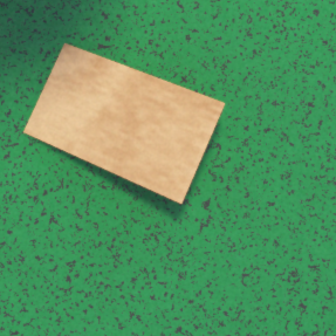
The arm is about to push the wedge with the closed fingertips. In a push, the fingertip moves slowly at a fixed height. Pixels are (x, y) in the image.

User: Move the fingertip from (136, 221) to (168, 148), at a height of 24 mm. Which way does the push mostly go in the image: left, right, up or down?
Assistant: up

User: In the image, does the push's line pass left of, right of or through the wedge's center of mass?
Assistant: Right of it

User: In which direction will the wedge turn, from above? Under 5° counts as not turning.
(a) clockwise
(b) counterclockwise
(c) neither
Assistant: b
